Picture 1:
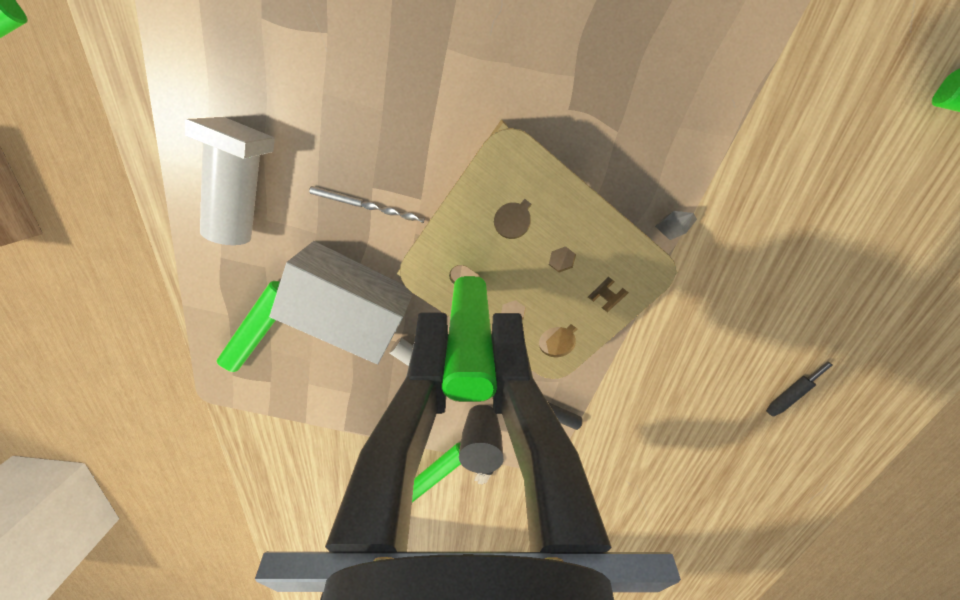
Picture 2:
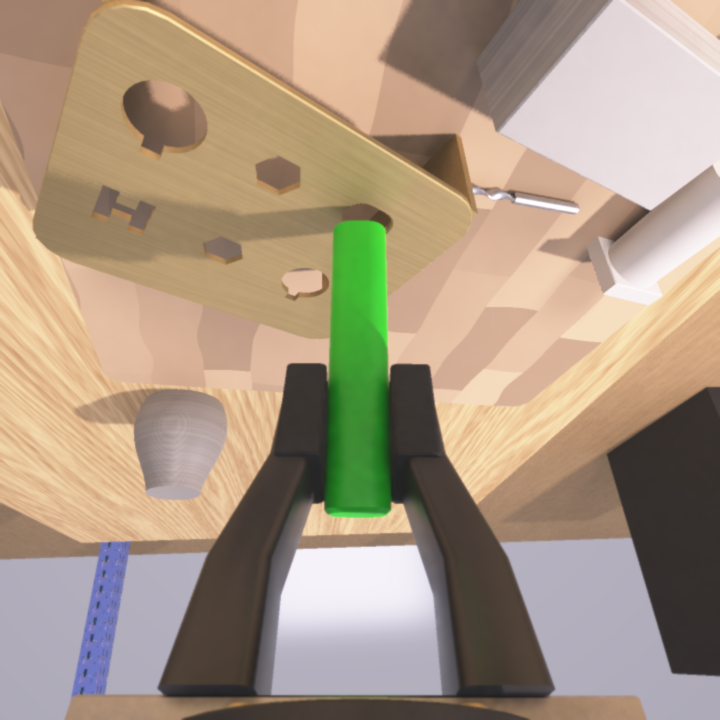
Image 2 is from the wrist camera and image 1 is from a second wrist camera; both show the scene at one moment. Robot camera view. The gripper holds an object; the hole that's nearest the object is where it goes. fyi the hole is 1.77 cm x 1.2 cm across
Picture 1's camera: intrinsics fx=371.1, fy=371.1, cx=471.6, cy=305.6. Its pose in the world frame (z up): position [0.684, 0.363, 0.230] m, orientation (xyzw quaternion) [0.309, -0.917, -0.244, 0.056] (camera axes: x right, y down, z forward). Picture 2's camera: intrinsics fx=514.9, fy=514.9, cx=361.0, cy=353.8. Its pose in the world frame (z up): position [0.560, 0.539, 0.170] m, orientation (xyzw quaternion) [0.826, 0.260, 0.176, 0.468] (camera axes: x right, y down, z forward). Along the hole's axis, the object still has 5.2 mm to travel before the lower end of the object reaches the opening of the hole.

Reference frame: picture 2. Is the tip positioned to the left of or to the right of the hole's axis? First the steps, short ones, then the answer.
Tip at (359,229), hole at (367,221)
Gap along the axis ≈ 5.2 mm
Pushed straight in, it lands at (358,218)
Its miss has a component of 8.5 px left
Scale that way ≈ 2.95 px/mm
Offset = 8.5 / 2.95 = 2.9 mm
=> Left
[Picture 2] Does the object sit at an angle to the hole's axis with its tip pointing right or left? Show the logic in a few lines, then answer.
Tip at (359,229)
50 mm back along its center line: (358,367)
If it were straight, that would be at (367,360)
The difference has a component of 9.5 px left
At about 3.47 px/mm, that's 9.5 / 3.47 = 2.7 mm
Its back end leans asin(2.7 / 50) = 3° that way, so its tip points right
=> Right
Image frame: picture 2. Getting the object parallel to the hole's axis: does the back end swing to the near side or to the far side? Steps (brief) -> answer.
If it were straight, the object would be seen about 46° from end-on
It's seen about 51° from end-on
Its back end leans 51 - 46 = 5° to the far side, so its tip points to the near side
=> Near side
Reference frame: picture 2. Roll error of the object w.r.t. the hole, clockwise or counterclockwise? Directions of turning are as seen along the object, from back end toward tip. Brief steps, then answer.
Across its tip, its midline runs from (337,229) to (381,229)
Matched to the hole, that would run from (340,220) to (376,238)
So it's rolled about 36° counterclockwise
=> Counterclockwise
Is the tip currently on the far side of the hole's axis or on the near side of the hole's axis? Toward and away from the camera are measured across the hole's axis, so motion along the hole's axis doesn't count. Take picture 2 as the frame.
Near side
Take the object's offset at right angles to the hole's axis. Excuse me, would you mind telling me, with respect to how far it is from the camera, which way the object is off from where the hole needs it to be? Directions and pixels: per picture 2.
Too near the camera
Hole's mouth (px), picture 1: (465,278)
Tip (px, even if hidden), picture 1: (470,285)
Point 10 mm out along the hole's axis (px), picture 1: (464,286)
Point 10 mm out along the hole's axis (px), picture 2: (368,243)
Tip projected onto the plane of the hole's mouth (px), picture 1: (470,281)
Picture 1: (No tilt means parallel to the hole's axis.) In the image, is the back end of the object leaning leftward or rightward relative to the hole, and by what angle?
Rightward, 2°
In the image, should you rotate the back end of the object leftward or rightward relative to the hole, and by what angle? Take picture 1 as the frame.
Leftward, 2°
